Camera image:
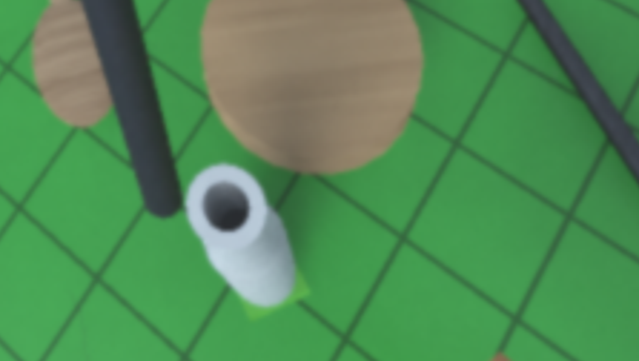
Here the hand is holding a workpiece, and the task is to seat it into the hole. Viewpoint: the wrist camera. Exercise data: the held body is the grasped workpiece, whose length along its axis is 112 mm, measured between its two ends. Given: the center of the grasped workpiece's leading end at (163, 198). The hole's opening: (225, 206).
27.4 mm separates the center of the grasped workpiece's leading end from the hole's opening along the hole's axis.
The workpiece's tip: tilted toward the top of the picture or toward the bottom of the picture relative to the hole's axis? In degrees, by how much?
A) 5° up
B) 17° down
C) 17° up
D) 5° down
B
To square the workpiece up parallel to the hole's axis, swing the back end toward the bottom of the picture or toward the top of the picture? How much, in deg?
17° down
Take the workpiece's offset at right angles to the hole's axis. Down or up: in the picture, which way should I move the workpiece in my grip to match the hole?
up
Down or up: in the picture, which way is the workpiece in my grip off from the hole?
down
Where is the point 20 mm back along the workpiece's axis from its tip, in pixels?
(143, 129)
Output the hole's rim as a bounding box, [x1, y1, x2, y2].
[202, 181, 249, 232]
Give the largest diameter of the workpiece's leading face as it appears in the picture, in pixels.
41
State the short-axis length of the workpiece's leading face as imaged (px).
40
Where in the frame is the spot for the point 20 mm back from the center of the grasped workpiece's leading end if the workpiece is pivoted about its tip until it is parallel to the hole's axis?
(140, 172)
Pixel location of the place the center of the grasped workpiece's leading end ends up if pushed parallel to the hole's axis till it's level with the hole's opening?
(186, 224)
